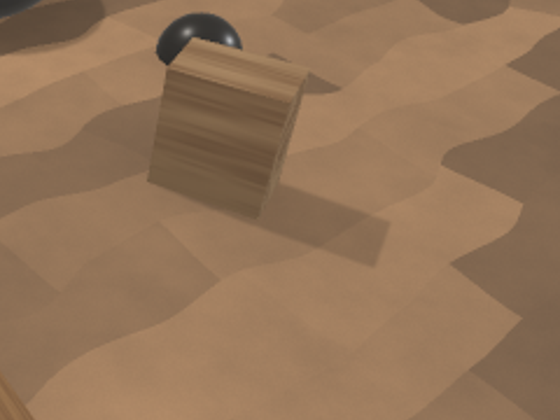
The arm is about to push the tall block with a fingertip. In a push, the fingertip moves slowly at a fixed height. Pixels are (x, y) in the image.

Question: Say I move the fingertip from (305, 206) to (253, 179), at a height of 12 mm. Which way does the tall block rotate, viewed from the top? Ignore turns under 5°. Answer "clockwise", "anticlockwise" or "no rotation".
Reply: no rotation
